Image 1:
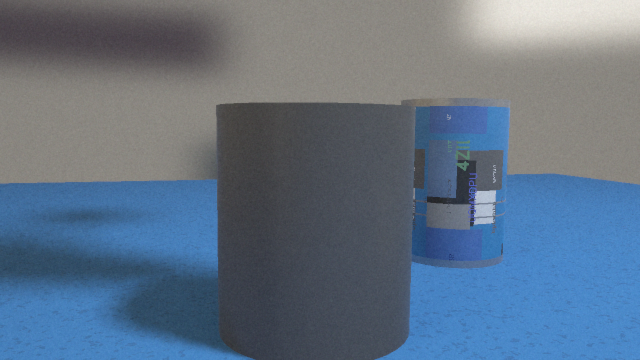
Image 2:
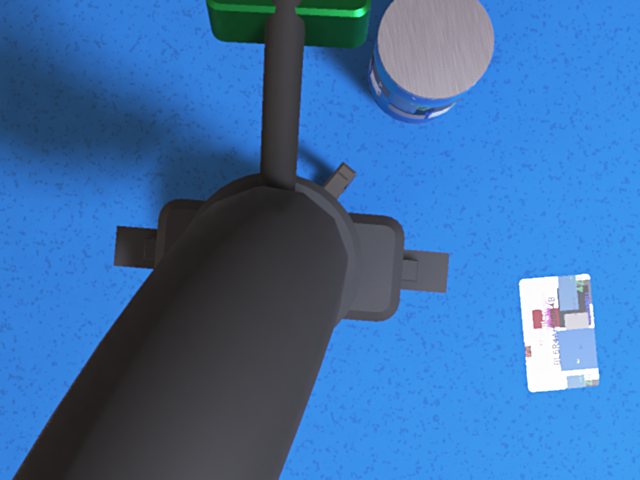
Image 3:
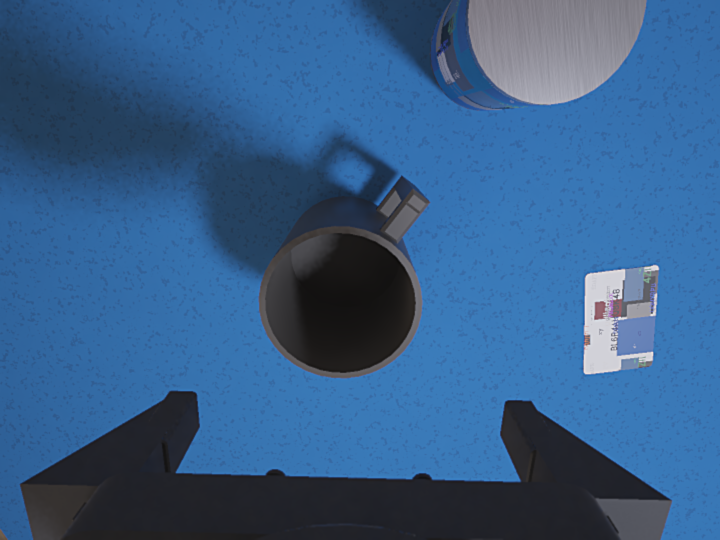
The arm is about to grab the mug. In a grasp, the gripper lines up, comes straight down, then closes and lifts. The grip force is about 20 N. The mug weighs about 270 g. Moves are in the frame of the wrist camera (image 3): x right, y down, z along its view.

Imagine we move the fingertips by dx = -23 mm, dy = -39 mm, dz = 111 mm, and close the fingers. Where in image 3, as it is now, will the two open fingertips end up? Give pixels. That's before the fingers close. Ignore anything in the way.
(226, 287) and (405, 292)

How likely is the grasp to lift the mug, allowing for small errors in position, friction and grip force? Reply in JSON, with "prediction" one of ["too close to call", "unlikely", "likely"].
{"prediction": "unlikely"}
